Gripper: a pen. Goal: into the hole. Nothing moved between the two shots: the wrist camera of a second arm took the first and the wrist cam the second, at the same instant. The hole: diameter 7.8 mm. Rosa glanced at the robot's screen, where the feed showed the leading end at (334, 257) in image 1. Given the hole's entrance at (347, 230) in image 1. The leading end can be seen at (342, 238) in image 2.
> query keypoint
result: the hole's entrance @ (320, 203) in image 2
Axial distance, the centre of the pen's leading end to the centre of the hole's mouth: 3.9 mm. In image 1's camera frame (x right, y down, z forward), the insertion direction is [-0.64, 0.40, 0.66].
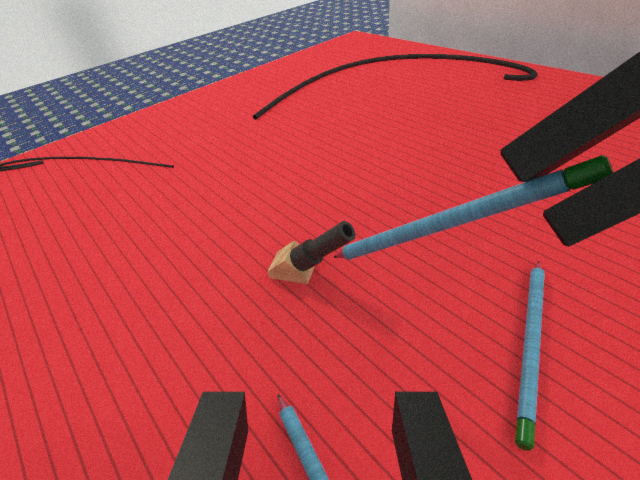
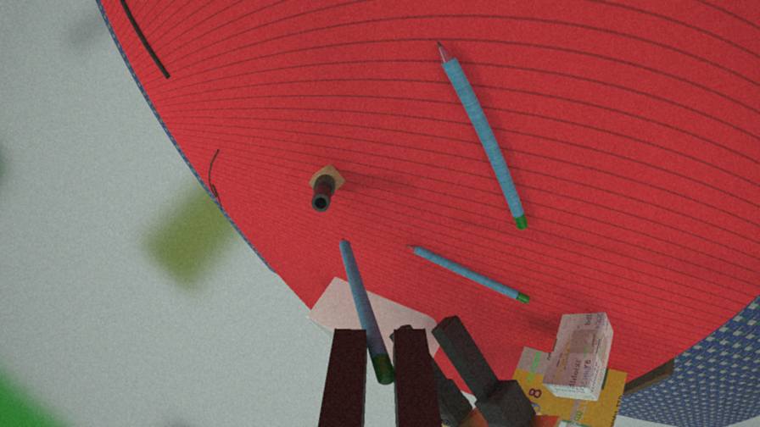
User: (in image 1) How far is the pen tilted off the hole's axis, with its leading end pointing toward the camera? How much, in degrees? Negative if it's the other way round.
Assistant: -3
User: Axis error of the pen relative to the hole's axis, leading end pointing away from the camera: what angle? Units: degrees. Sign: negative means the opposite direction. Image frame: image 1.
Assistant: 3
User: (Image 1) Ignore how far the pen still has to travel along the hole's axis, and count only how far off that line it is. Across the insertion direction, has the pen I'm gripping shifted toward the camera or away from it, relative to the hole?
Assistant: It has shifted toward the camera.
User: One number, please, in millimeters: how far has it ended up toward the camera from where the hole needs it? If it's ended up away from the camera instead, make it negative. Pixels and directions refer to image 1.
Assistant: +26 mm
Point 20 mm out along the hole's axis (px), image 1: (374, 214)
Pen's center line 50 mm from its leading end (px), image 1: (420, 228)
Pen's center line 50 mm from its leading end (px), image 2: (355, 282)
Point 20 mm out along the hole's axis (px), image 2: (317, 214)
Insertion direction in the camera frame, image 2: [-0.10, -0.37, 0.92]
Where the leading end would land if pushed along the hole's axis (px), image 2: (343, 235)
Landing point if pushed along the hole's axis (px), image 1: (329, 259)
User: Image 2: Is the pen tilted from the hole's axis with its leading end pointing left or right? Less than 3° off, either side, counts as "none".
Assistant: Left
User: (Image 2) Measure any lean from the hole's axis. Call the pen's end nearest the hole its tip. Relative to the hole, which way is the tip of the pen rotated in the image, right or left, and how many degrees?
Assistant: Left, 8 degrees
